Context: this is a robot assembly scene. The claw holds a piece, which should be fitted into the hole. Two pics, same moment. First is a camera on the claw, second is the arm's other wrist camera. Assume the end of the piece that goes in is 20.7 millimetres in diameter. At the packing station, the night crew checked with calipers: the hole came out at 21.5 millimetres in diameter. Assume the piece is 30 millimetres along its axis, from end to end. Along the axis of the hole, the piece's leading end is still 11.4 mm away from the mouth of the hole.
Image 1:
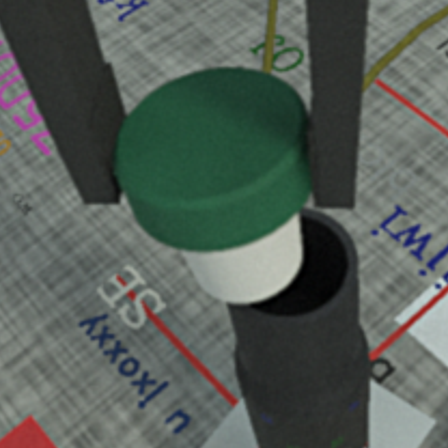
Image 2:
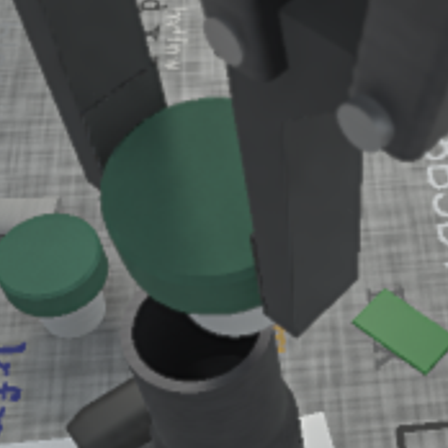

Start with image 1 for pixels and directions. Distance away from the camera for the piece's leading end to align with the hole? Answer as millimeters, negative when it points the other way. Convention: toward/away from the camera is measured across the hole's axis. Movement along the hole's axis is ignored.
5

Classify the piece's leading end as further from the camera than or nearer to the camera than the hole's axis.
Nearer

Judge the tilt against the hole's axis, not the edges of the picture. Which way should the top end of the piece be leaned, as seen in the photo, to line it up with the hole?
Right

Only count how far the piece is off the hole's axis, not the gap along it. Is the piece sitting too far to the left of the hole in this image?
Yes

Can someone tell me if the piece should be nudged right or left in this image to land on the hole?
It should be nudged right.

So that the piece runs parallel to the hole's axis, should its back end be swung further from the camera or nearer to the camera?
Nearer

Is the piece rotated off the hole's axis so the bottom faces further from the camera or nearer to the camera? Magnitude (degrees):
7° nearer

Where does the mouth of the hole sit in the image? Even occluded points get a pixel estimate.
[288, 264]

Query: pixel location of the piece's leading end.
[247, 257]

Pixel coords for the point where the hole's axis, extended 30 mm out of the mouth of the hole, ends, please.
[274, 160]

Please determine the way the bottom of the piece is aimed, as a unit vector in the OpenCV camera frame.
[0.07, 0.64, 0.77]

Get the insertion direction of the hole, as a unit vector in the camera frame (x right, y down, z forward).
[-0.02, 0.55, 0.83]

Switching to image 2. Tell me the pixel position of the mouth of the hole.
[196, 325]

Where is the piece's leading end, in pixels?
[238, 282]

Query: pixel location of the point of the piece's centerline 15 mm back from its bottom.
[225, 237]

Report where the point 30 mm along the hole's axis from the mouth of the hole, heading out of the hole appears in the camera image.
[164, 214]

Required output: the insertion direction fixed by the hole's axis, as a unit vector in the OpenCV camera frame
[-0.02, 0.55, 0.83]

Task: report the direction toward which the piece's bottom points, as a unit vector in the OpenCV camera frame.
[-0.03, 0.43, 0.90]

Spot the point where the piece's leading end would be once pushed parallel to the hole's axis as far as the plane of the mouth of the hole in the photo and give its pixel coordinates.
[246, 320]

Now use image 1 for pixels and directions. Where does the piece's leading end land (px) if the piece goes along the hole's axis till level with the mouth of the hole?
[254, 292]

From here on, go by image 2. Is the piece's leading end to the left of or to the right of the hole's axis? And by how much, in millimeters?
8 mm right

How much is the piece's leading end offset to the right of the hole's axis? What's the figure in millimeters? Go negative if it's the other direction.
8

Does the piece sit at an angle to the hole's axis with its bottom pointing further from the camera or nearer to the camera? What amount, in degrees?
8° further
